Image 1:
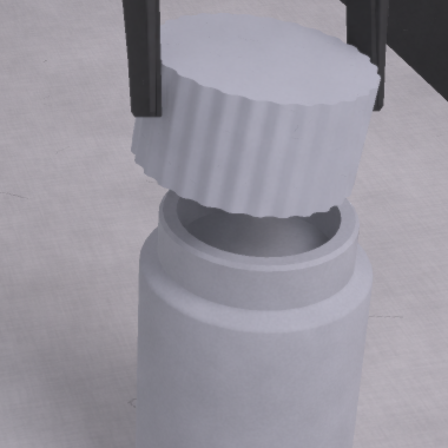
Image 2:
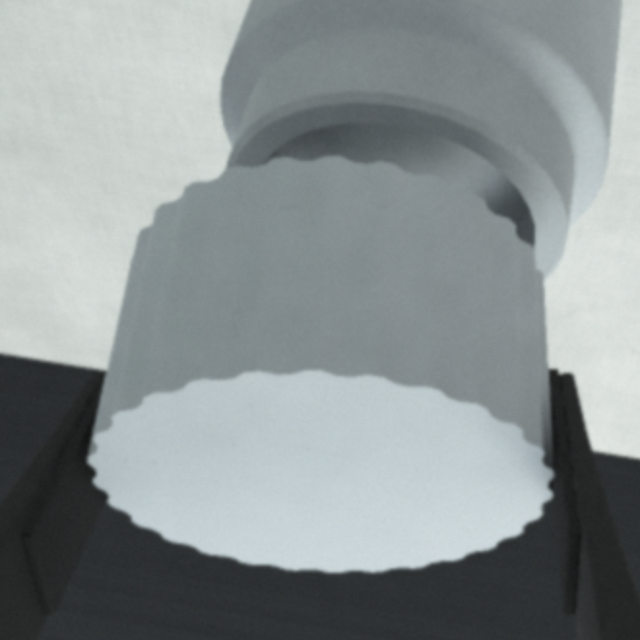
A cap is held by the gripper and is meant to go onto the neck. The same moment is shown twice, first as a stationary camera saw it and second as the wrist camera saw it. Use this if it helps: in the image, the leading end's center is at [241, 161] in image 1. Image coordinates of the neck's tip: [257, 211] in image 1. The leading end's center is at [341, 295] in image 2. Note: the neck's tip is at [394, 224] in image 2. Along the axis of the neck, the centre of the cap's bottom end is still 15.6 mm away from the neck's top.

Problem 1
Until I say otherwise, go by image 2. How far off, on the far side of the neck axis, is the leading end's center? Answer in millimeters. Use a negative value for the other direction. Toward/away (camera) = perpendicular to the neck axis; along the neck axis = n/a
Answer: -0.8

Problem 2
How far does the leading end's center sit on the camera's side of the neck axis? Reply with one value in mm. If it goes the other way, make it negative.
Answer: +0.8

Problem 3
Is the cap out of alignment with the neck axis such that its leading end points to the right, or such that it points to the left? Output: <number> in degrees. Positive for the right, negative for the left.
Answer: -8

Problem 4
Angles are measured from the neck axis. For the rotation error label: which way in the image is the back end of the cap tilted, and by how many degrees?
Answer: Right, 8°

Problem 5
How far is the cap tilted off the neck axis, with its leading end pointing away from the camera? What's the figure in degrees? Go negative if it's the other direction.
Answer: +2

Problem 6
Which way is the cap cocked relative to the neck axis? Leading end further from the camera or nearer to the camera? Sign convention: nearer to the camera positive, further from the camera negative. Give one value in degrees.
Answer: -2
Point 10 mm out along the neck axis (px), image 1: [260, 180]
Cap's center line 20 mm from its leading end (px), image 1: [255, 94]
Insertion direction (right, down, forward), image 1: [0.04, 0.88, 0.48]
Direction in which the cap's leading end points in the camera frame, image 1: [-0.10, 0.89, 0.44]
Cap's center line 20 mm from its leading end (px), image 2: [331, 415]
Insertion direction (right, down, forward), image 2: [0.14, -0.83, 0.54]
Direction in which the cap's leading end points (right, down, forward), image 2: [0.00, -0.83, 0.55]
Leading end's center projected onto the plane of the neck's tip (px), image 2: [361, 213]
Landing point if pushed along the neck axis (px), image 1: [238, 211]

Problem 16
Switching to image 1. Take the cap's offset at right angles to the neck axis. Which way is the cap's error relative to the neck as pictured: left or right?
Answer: Left

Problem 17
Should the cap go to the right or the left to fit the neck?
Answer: It should go to the right.
